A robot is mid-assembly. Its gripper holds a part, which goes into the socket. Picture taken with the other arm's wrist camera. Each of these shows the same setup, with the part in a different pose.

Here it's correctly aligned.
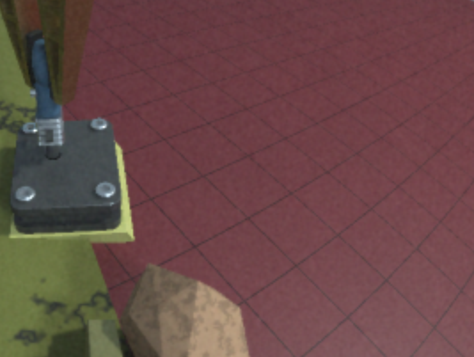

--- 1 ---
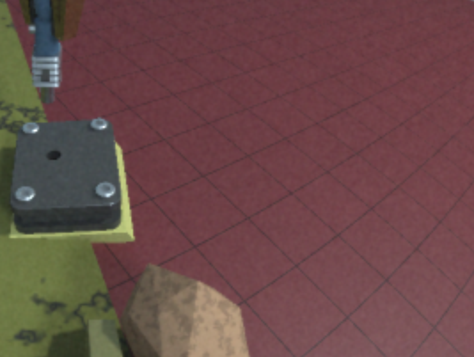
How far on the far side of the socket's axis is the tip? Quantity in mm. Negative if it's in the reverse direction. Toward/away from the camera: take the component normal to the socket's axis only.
4

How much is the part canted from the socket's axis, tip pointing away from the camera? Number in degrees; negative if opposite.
1

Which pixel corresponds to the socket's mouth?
(53, 154)

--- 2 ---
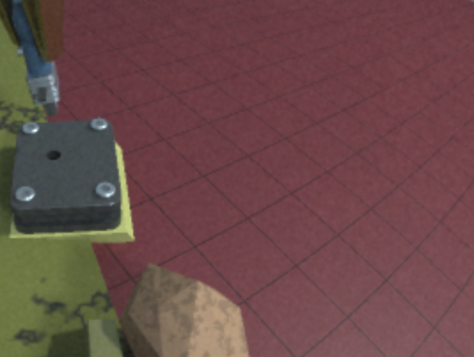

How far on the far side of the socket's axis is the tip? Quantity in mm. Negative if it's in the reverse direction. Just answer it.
4

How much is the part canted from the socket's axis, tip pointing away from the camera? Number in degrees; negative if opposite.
7

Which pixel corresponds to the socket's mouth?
(53, 154)

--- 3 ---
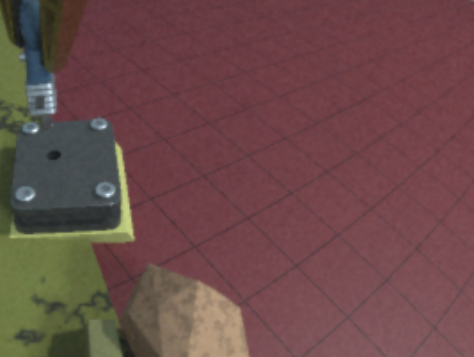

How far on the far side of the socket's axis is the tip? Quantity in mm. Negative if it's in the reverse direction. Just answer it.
-3

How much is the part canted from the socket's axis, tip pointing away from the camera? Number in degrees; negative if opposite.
-1

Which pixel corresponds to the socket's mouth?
(53, 154)

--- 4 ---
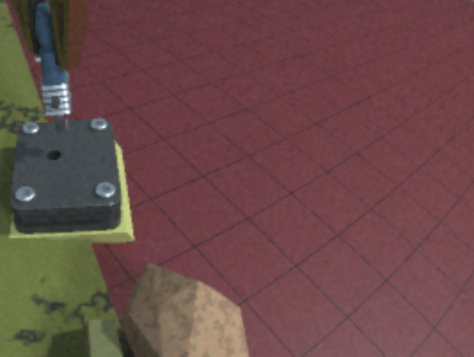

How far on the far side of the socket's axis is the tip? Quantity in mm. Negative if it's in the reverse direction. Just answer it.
1

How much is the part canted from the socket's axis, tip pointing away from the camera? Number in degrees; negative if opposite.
-6

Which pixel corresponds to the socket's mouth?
(53, 154)

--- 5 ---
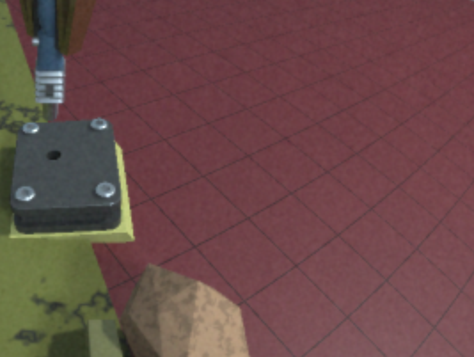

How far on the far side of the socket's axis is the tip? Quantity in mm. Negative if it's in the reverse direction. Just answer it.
-6

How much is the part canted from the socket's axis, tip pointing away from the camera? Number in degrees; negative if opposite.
-1

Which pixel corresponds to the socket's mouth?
(53, 154)

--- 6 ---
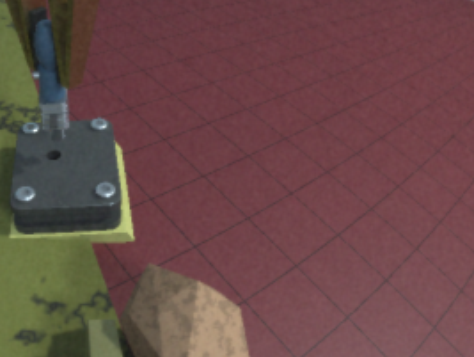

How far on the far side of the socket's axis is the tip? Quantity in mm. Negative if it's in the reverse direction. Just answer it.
-3

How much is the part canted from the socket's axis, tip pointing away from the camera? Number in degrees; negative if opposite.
7

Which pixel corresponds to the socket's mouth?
(53, 154)

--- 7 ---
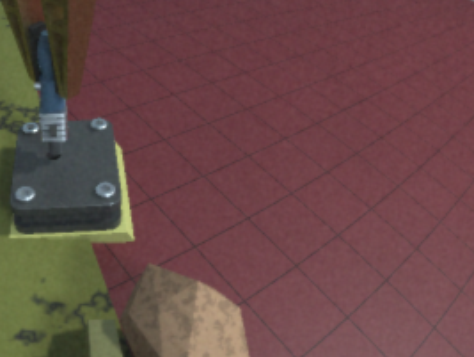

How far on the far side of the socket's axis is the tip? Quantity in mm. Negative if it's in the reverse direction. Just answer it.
-4

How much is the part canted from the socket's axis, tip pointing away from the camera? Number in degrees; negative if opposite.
-1

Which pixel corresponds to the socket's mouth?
(53, 154)
